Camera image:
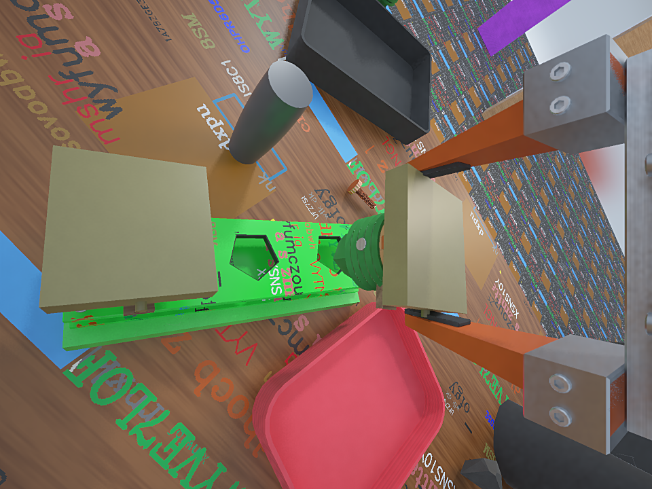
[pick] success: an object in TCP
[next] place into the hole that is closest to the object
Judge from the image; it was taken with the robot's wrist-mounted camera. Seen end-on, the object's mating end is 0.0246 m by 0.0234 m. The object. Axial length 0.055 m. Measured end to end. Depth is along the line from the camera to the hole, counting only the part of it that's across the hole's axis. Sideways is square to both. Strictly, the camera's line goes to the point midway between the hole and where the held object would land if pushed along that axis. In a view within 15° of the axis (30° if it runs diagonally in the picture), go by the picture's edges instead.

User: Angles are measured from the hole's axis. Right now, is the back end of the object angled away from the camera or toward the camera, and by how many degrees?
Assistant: Away from the camera, 2 degrees

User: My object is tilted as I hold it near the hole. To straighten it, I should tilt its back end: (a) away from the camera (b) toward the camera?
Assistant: b

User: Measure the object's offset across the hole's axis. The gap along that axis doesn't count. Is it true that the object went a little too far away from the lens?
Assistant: No

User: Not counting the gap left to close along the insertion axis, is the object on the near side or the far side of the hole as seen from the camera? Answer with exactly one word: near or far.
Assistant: near

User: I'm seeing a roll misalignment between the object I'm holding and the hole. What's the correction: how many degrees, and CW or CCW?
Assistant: 11° CCW

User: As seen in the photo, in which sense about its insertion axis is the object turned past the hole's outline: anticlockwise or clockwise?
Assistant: clockwise

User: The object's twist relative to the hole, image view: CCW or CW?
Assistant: CW

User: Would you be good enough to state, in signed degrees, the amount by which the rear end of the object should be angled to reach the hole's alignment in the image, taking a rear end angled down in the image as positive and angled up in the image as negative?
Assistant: -15°

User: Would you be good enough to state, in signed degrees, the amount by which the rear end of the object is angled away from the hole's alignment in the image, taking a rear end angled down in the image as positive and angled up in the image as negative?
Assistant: +15°

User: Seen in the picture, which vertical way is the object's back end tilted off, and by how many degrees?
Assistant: Down, 15°

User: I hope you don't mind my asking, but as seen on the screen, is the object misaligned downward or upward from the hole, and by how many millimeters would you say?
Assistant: Downward, 5.7 mm

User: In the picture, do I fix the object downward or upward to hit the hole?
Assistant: Fix it upward in the picture.

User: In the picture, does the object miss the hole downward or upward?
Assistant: It misses downward in the picture.
